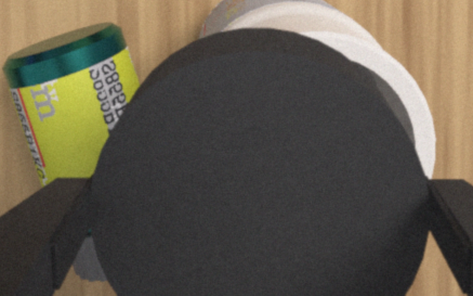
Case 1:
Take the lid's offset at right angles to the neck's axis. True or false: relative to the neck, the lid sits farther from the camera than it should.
False

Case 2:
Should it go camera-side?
No.

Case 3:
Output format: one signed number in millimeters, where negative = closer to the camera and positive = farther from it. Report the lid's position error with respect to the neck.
-3.3

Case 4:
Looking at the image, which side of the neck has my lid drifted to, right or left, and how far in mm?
Left, 9.7 mm

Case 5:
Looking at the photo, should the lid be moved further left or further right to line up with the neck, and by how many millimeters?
Further right, 9.7 mm

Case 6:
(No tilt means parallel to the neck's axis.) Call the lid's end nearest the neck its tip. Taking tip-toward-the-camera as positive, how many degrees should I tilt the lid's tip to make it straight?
-1.7 degrees

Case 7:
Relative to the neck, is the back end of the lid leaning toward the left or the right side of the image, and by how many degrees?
Toward the left side, 5.1 degrees
